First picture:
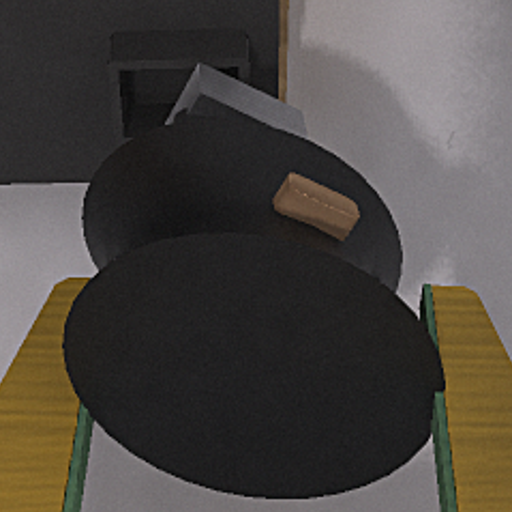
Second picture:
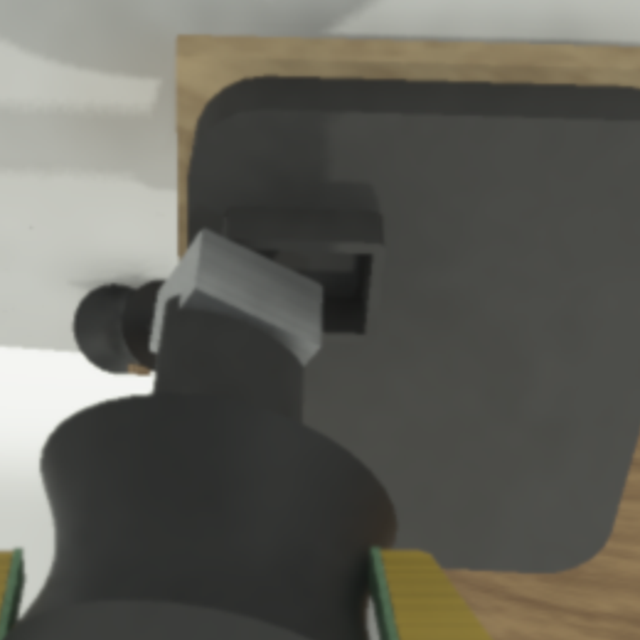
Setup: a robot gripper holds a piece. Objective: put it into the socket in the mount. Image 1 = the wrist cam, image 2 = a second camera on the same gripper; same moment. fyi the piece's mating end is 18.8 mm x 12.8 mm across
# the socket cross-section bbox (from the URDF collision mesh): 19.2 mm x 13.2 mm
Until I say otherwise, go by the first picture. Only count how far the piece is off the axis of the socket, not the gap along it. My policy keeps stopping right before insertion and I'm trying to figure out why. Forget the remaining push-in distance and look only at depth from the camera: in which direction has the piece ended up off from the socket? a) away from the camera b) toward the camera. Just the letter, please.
a

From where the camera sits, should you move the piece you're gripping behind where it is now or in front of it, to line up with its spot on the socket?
In front

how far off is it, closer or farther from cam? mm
farther, 1.8 mm

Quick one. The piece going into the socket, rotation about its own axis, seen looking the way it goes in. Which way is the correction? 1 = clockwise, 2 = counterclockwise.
2

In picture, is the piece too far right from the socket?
Yes

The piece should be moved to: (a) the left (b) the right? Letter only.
a

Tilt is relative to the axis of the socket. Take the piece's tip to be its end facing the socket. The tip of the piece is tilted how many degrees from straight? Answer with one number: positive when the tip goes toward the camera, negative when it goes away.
-9°

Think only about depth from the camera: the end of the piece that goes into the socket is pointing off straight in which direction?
Away from the camera

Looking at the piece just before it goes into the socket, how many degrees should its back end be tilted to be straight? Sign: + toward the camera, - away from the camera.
-9°

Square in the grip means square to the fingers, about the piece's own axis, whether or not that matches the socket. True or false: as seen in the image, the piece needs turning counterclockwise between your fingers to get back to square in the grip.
True

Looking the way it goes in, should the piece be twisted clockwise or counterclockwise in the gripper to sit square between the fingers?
It should be twisted counterclockwise in the gripper.

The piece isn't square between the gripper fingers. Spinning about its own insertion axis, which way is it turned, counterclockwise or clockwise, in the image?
clockwise
